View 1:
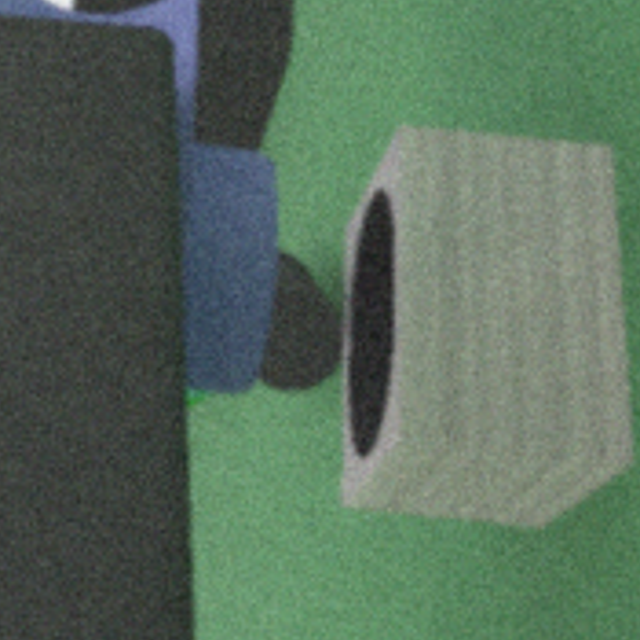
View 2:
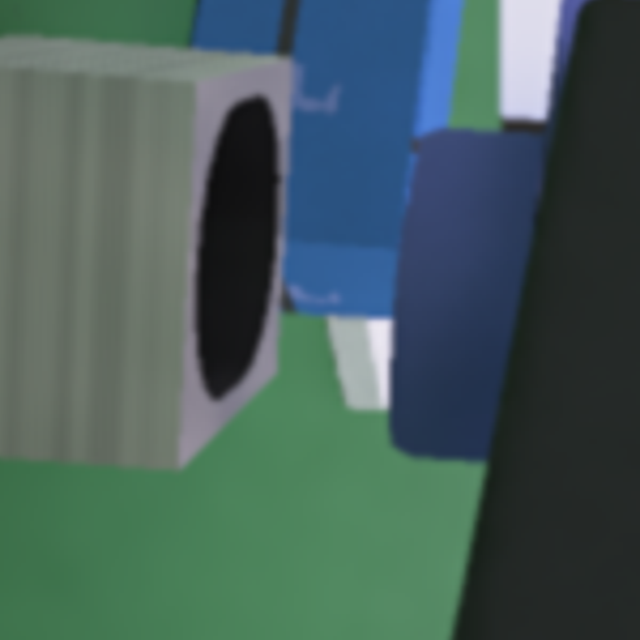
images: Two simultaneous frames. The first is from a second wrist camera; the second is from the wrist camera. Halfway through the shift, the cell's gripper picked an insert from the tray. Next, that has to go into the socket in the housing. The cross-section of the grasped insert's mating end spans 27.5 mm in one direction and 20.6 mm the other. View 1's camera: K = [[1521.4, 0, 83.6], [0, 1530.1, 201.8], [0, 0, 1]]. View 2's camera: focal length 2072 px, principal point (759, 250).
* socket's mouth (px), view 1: (370, 321)
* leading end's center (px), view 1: (260, 273)
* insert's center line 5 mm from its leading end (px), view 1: (212, 267)
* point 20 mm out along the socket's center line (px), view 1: (179, 302)
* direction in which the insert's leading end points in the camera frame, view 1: [0.99, 0.13, 0.00]
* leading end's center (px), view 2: (410, 288)
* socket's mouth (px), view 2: (241, 244)
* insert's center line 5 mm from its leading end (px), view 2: (477, 293)
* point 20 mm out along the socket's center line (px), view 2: (514, 265)
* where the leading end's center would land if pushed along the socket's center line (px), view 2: (248, 275)
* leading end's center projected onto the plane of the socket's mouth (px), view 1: (376, 285)

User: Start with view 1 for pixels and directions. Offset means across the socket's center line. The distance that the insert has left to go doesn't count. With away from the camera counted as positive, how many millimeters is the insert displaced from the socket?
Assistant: -1.4 mm

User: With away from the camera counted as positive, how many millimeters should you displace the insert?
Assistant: 1.4 mm

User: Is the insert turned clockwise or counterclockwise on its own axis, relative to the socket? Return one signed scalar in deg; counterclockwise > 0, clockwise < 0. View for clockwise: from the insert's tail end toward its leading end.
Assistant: +28.5

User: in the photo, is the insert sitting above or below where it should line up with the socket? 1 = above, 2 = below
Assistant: 1

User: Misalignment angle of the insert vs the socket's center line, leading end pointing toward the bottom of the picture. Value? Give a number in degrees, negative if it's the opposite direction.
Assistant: +1.7

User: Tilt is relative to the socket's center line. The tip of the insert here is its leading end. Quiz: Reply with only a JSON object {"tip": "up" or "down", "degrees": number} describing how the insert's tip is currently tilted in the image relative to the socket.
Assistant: {"tip": "down", "degrees": 1.7}

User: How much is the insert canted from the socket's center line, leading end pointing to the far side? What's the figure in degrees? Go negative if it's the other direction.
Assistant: -0.7

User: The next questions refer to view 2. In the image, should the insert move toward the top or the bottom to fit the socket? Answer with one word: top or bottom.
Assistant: top

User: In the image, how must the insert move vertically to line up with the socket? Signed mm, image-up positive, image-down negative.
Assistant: +2.3 mm
